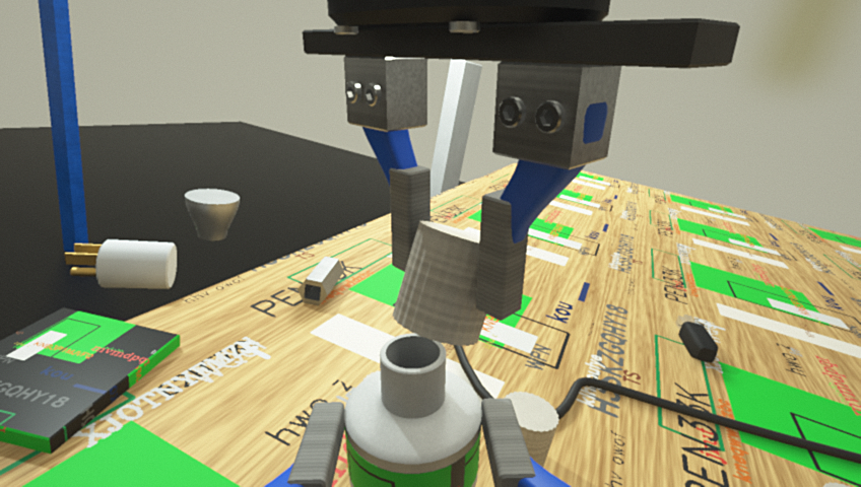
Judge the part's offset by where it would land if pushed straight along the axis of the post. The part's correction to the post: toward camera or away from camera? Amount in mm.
Toward camera, 5 mm.
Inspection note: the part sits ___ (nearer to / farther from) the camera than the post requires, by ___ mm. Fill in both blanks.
Farther from, 5 mm
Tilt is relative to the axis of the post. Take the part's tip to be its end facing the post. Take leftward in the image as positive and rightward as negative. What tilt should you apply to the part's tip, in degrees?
-16°
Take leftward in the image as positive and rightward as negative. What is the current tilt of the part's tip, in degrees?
16°
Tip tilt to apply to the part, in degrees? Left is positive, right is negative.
-16°
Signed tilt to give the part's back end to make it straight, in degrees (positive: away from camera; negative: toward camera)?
-15°
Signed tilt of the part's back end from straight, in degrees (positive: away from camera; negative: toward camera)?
+15°
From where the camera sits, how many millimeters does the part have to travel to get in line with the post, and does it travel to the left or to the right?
6 mm, to the left
